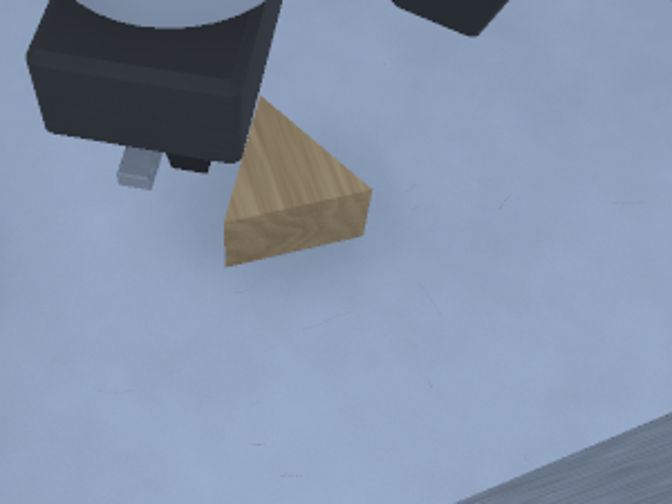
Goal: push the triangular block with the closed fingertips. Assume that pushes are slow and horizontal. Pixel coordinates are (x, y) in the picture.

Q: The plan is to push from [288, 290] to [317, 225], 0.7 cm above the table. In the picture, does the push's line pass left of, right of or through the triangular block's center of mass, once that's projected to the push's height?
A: Right of it

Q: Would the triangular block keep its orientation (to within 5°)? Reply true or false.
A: false
